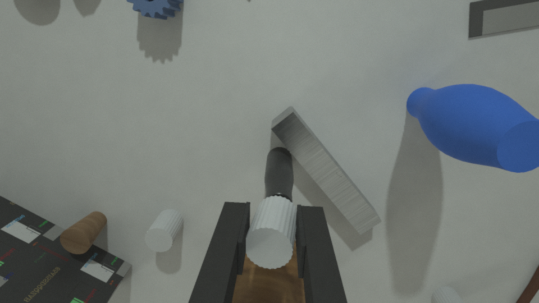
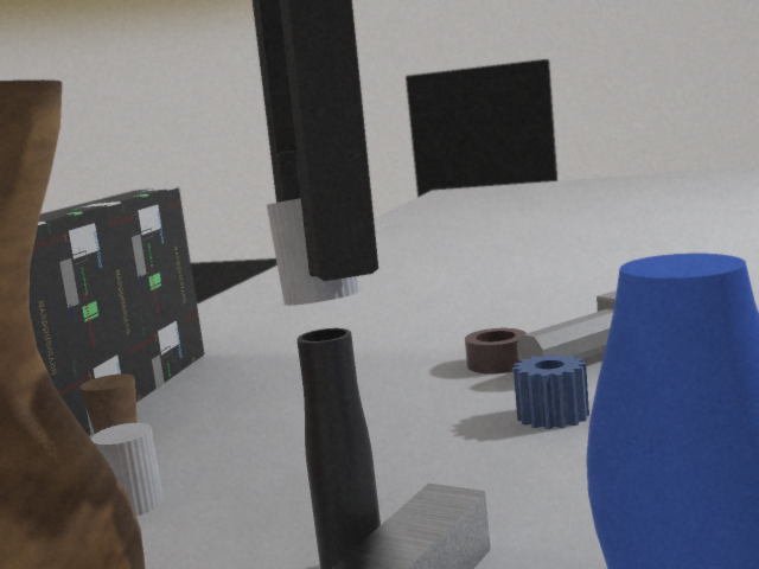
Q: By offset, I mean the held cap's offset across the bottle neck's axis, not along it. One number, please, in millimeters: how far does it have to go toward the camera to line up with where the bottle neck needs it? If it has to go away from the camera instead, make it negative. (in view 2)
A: +1 mm
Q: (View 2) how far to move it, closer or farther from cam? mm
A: closer, 1 mm
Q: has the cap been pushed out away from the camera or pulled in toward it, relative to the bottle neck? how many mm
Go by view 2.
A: pushed out away from the camera, 1 mm
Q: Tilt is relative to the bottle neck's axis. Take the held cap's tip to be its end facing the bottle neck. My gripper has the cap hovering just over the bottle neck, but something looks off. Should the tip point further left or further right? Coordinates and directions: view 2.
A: Further left.
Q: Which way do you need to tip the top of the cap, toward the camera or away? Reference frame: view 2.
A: toward
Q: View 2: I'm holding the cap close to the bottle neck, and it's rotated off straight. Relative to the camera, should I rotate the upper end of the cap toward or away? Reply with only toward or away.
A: toward
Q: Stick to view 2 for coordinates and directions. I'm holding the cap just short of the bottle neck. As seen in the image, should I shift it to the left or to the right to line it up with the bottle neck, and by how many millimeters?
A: To the left, 1 mm
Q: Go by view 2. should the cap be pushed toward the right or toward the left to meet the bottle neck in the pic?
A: toward the left
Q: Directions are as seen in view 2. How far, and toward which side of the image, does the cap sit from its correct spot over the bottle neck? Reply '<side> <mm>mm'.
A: right 1mm
